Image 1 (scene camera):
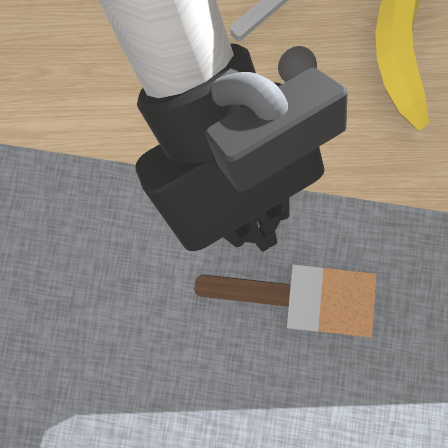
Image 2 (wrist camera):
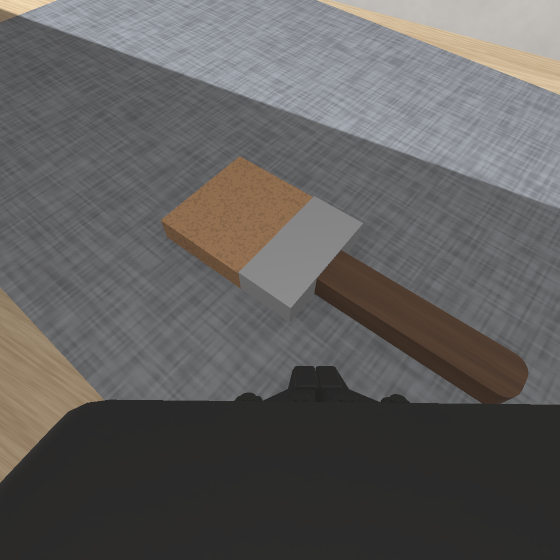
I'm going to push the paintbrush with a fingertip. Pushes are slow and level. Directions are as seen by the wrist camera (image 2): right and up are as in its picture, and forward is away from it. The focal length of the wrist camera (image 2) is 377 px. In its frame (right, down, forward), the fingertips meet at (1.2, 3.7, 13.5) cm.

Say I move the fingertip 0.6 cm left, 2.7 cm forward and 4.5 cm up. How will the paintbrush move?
It slides, and turns clockwise by about 15° (seen from above).

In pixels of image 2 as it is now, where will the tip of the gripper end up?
(294, 262)

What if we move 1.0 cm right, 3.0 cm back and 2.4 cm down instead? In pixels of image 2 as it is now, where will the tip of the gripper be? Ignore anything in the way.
(360, 499)

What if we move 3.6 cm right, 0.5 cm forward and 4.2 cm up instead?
(411, 267)

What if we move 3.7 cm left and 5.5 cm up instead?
(209, 230)
